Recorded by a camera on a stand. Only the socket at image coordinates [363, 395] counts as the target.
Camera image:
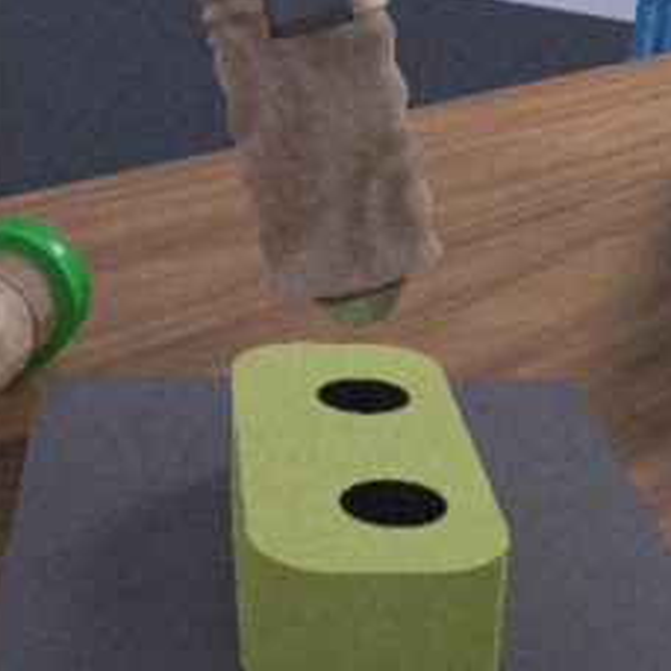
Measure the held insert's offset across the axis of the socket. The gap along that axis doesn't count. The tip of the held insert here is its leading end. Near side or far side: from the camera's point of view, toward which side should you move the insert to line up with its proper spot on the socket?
Far side
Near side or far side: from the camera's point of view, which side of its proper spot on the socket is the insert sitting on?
Near side
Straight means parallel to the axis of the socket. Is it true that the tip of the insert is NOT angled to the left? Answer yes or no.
yes
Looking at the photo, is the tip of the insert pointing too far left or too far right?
It's pointing too far right.
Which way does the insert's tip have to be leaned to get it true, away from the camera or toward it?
Away
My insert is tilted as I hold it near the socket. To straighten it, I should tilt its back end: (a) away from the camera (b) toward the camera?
b
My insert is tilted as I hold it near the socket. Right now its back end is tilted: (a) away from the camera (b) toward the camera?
a
